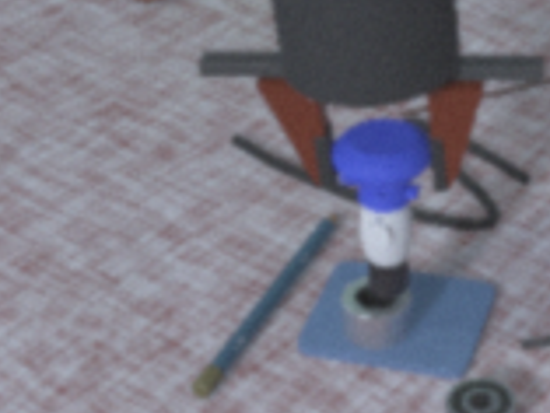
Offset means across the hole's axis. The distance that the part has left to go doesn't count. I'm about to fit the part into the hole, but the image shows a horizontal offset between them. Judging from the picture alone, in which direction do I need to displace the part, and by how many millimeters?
Left, 5 mm.
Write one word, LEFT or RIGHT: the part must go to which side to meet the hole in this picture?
LEFT
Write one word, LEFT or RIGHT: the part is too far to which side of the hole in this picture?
RIGHT
